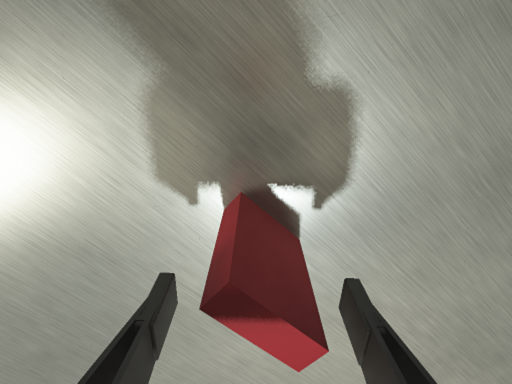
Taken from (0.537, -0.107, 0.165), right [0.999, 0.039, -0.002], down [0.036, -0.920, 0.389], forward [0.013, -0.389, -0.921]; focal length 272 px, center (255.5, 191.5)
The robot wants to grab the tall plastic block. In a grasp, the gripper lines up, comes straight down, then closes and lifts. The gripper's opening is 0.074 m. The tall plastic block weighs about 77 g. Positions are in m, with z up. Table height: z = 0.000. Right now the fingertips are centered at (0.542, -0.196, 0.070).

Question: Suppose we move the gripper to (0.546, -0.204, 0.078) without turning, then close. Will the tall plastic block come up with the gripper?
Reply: Yes.
